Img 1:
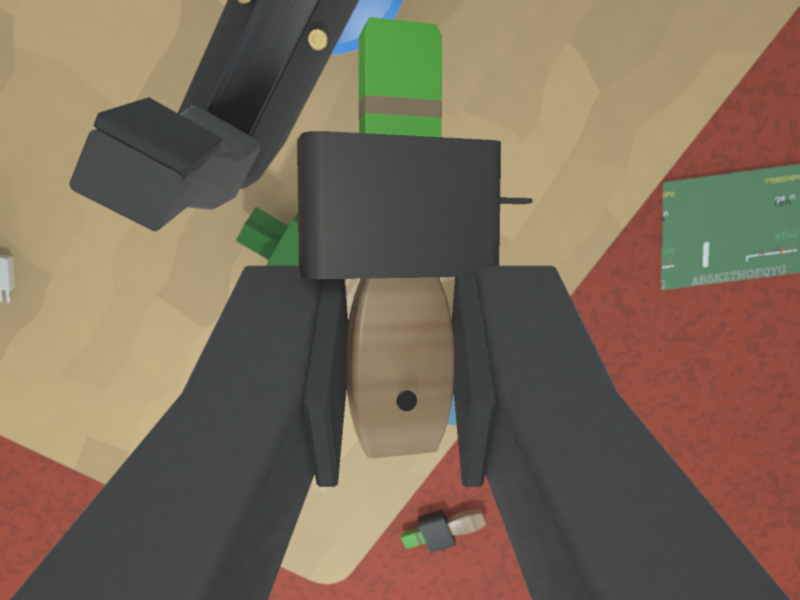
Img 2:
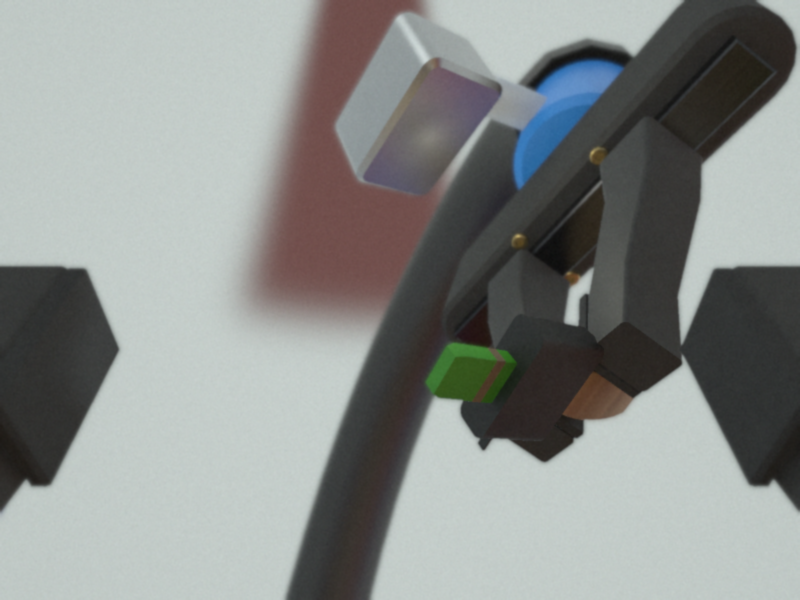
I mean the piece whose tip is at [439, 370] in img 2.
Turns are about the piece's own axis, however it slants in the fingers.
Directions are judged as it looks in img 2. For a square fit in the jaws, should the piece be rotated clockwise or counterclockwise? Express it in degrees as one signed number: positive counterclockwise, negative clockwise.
-16

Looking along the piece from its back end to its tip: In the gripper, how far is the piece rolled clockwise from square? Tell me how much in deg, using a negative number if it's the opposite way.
16

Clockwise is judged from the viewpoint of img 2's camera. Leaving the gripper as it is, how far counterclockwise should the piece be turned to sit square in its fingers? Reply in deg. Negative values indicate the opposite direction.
-16

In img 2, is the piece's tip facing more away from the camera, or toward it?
Toward
